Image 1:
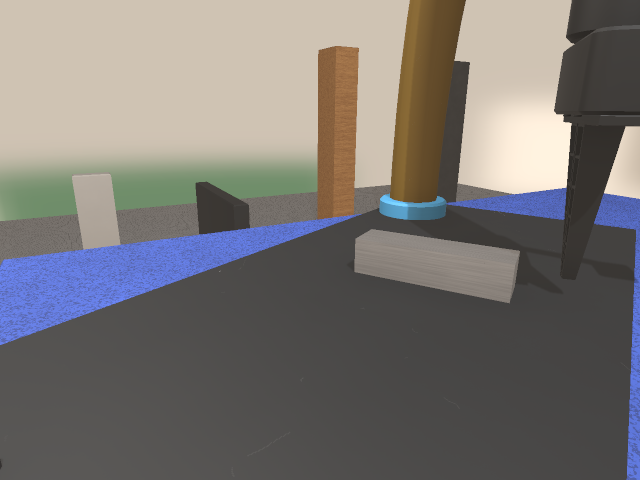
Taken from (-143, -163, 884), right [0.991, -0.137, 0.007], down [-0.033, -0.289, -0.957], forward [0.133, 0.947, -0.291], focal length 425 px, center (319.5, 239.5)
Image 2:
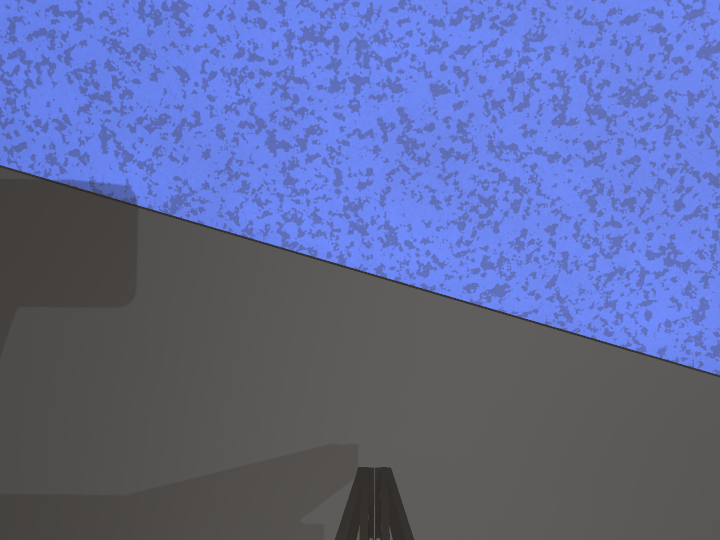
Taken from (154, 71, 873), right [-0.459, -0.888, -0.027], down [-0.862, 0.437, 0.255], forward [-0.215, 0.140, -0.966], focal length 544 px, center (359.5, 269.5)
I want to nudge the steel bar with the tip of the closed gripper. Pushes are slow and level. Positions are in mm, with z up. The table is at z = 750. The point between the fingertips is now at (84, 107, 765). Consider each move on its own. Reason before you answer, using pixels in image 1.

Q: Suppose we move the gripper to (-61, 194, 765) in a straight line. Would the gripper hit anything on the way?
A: Path of the gripper's tip: (567, 277) to (354, 248)
Height above the table: 15 mm to 15 mm
After 30 mm, a finger hits the steel bar at (519, 250).
Answer: Yes

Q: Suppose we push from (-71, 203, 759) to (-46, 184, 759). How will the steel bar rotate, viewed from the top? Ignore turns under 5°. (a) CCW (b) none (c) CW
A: Center of mass: (432, 262)
Path: (341, 252) to (374, 258)
The line of the push goes through the center of mass.
That leaves almost no lever to turn it.
Answer: b

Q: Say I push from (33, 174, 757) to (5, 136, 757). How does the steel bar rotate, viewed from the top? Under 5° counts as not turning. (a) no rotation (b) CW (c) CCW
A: Center of mass: (432, 262)
Path: (462, 261) to (450, 278)
Looking along the push, its line passes 17 mm left of the center of mass.
Pushing on the left turns it clockwise.
Answer: b

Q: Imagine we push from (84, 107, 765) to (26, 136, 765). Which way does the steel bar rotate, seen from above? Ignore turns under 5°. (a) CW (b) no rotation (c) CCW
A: Center of mass: (432, 262)
Path: (567, 277) to (477, 267)
Looking along the push, its line passes 1 mm left of the center of mass.
That leaves almost no lever to turn it.
Answer: b
